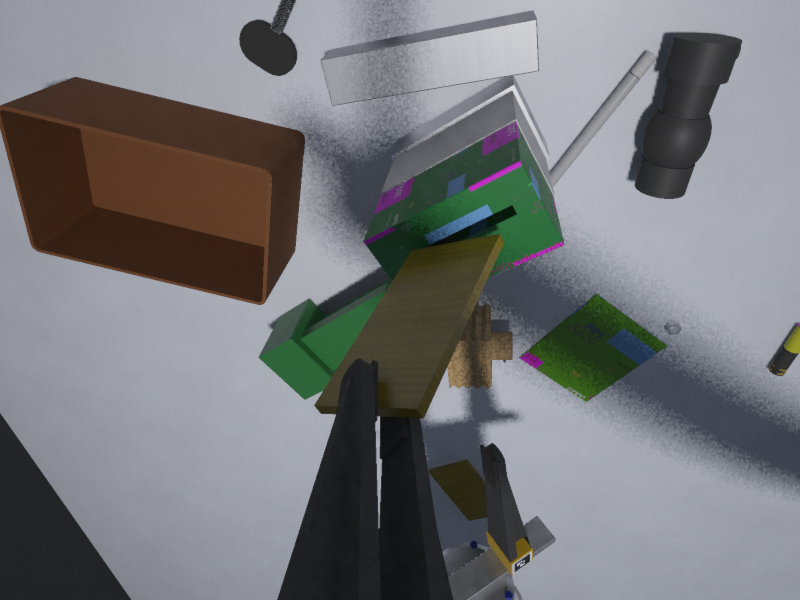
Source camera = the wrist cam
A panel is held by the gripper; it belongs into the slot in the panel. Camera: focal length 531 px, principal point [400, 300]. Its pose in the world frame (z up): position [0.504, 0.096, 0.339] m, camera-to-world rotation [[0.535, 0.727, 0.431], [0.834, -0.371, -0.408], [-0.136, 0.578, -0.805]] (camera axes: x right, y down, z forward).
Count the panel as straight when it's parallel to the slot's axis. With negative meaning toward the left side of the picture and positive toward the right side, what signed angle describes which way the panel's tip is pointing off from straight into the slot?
+16°
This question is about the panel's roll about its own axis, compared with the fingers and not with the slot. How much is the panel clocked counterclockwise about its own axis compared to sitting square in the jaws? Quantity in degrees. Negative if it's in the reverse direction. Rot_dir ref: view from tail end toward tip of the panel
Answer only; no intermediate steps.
-22
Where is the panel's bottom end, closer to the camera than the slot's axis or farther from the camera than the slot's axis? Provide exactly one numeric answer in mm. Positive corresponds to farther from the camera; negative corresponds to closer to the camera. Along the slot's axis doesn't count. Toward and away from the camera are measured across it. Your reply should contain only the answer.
3.5
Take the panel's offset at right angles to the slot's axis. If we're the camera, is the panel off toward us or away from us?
away from us
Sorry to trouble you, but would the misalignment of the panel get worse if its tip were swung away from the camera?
No
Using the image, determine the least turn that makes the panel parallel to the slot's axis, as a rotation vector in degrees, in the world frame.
[-19, 0, 0]
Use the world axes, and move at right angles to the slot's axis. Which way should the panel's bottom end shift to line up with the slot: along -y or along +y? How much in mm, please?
+y, 5.8 mm
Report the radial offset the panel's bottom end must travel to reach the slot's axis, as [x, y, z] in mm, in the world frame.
[-0.3, 5.8, 0.0]
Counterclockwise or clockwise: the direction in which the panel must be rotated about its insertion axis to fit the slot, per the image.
counterclockwise
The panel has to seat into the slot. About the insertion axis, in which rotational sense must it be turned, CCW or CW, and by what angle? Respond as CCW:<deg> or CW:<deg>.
CCW:6
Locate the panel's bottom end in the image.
[455, 246]
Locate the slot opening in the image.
[468, 232]
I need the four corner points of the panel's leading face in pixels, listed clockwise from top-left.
[412, 249], [500, 233], [504, 242], [416, 257]
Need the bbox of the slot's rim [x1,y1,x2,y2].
[421, 204, 517, 256]
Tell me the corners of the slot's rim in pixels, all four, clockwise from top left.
[421, 248], [512, 204], [517, 214], [427, 256]
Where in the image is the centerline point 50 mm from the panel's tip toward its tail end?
[410, 328]
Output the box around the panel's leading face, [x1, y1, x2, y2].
[412, 233, 504, 257]
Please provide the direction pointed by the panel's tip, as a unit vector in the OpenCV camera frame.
[0.40, -0.66, 0.63]
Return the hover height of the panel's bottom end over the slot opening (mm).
7.0 mm
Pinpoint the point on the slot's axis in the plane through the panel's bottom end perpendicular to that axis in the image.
[467, 239]
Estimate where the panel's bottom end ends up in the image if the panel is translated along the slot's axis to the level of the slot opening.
[456, 238]
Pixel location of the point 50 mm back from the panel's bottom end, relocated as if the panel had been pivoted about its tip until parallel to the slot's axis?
[448, 317]
